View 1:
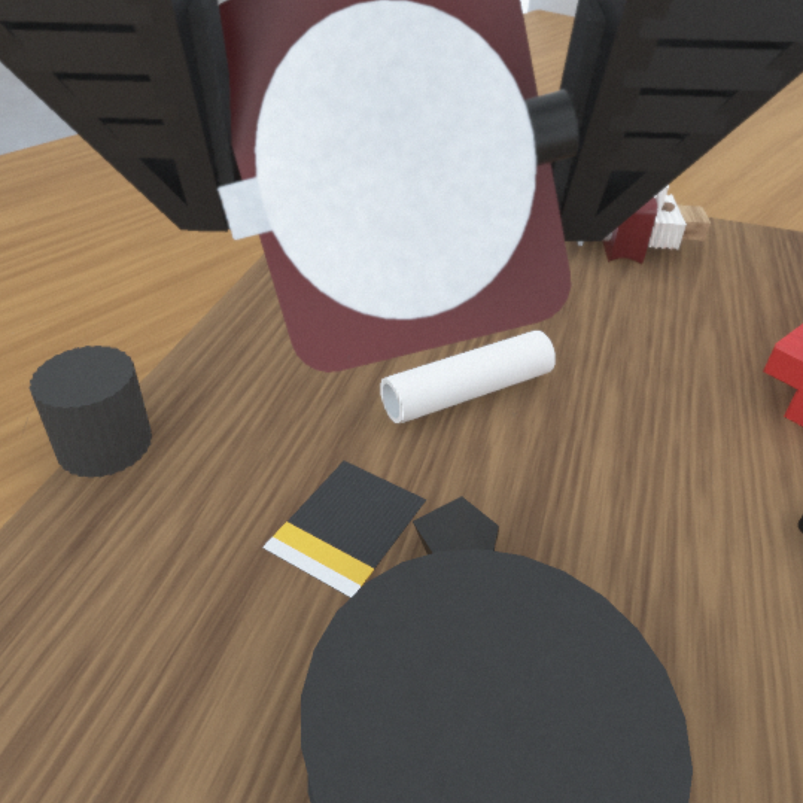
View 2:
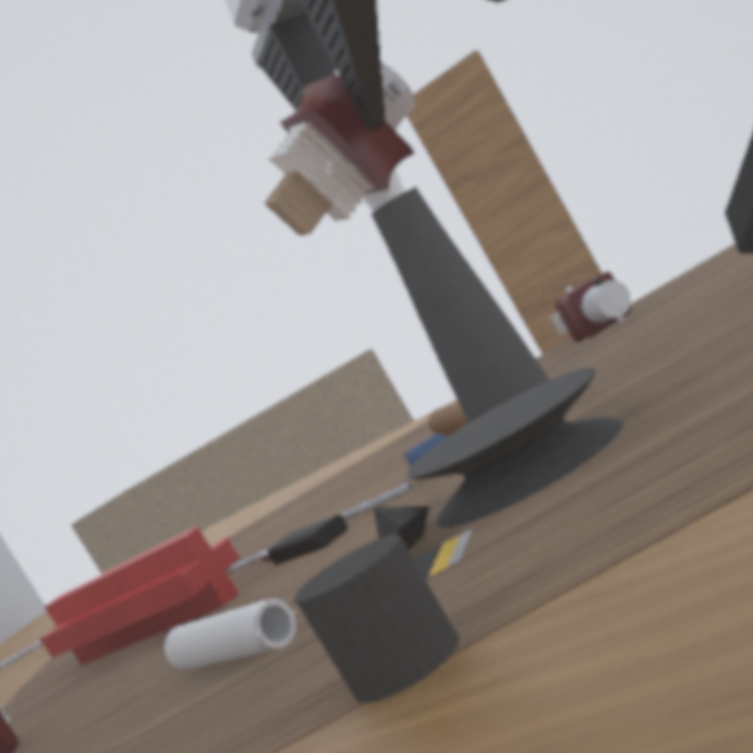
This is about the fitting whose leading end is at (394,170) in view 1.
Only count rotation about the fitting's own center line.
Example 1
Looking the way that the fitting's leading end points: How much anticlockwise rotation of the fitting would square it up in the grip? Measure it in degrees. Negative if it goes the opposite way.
-15.8

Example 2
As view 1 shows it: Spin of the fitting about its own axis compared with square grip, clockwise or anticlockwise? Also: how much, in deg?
Anticlockwise, 15.8°

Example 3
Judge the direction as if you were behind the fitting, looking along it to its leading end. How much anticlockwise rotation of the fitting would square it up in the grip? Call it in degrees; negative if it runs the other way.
-15.8

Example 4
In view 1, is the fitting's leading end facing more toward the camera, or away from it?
Away
